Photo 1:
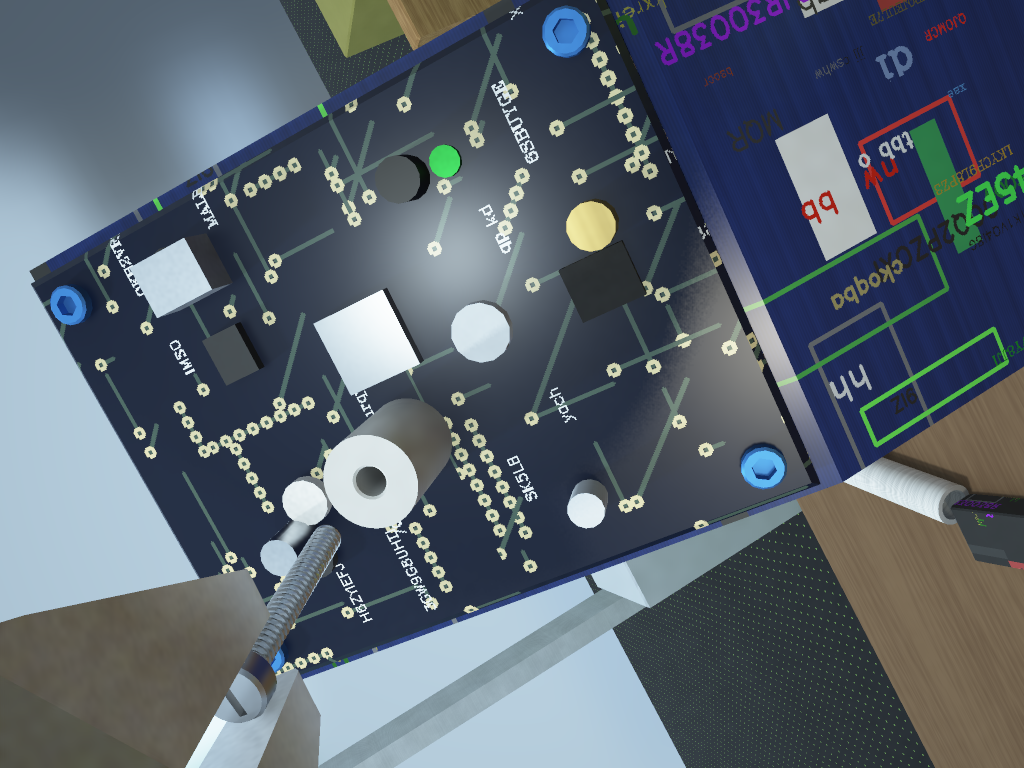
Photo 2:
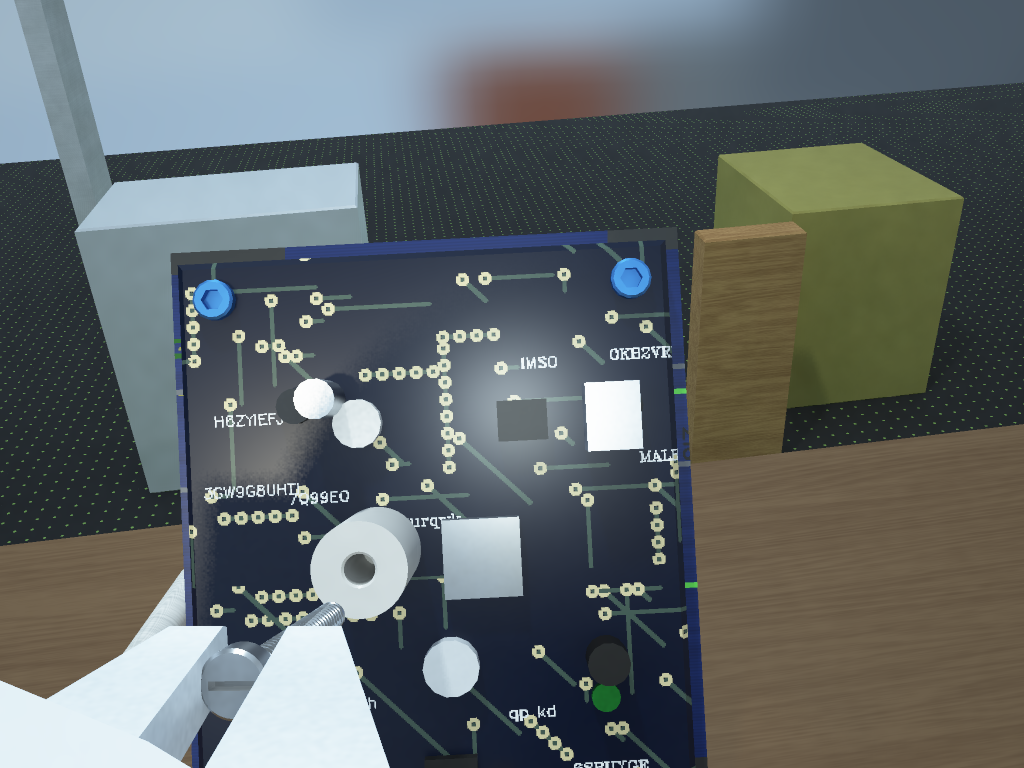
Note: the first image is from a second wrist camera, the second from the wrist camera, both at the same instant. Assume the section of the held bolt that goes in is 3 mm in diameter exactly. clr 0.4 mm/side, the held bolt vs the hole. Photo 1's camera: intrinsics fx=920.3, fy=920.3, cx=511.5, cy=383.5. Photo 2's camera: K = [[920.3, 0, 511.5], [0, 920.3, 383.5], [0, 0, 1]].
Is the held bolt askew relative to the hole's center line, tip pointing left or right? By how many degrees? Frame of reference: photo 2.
right, 7°
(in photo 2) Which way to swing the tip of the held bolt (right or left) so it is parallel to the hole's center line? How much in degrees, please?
left, 7°
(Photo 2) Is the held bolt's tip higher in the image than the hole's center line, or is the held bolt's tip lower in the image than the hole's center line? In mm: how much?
lower, 1.7 mm
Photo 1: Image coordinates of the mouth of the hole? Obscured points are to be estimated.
(370, 482)
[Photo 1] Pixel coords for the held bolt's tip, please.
(328, 536)
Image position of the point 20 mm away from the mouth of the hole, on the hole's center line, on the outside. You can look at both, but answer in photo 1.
(303, 553)
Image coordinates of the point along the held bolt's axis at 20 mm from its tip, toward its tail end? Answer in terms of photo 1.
(251, 662)
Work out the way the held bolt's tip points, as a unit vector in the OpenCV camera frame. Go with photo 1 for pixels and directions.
[0.13, -0.37, 0.92]
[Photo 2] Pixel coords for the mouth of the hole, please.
(359, 570)
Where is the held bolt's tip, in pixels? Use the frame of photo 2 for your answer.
(332, 615)
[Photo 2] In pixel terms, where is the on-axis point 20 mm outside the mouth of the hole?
(326, 604)
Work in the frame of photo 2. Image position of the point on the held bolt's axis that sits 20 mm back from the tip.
(253, 670)
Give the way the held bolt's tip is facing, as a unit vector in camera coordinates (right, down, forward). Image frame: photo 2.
[0.13, 0.02, 0.99]
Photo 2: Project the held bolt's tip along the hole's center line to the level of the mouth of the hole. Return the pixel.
(359, 584)
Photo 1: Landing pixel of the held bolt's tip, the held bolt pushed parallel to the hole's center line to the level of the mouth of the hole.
(382, 477)
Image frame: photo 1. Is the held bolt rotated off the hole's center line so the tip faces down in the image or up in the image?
up
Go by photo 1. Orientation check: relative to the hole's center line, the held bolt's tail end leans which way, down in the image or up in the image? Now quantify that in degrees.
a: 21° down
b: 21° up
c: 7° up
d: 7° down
d
